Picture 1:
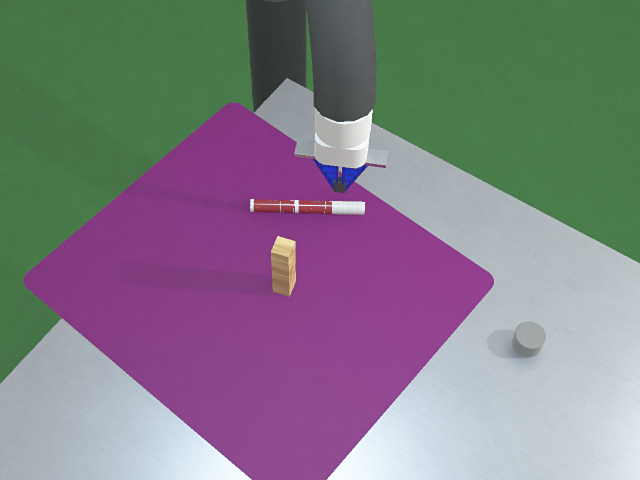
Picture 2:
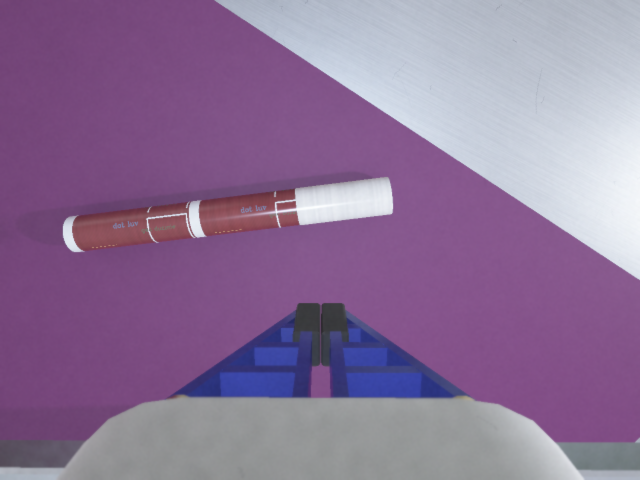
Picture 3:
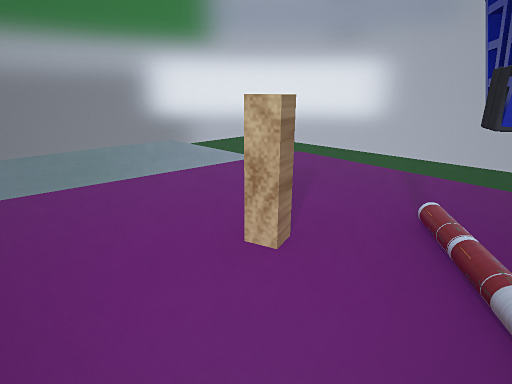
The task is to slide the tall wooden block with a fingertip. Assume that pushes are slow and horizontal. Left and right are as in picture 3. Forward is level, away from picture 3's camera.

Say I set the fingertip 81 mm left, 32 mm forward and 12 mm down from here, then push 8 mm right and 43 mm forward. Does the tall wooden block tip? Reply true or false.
true
